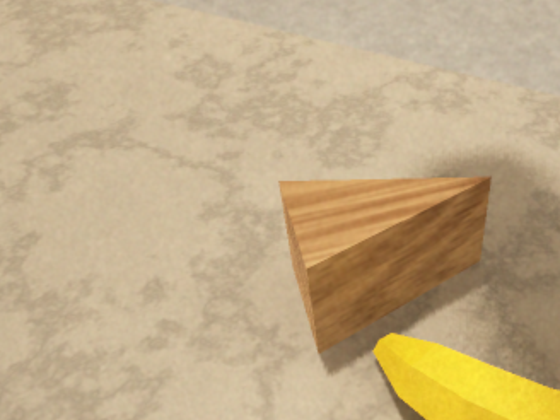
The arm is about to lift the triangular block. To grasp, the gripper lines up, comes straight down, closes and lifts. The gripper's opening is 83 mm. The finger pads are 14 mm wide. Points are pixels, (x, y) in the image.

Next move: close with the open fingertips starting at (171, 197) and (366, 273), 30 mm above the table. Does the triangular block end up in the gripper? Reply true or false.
false
